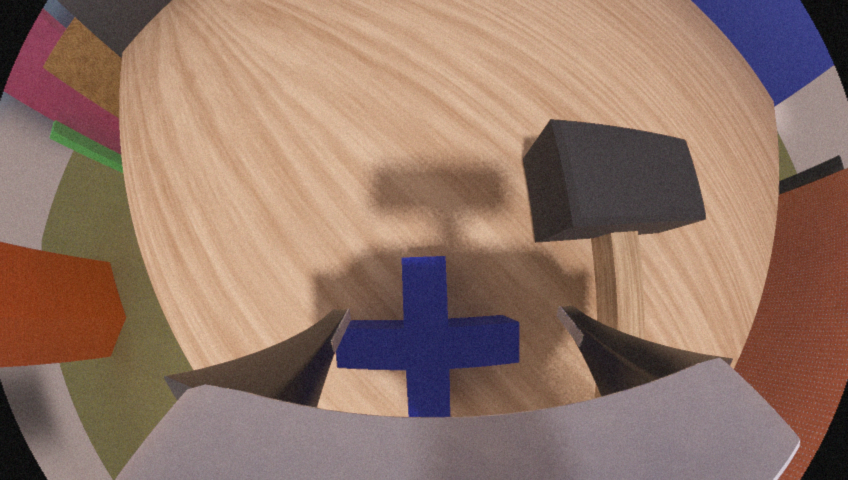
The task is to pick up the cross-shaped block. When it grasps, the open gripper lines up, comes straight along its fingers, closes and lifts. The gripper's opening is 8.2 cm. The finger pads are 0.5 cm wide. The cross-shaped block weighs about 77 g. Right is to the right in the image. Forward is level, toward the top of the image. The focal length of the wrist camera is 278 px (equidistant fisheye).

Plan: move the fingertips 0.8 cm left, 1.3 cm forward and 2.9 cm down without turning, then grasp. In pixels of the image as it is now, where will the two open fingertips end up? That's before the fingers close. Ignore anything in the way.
(351, 280) and (517, 280)

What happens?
It's held firmly, and lifts cleanly.
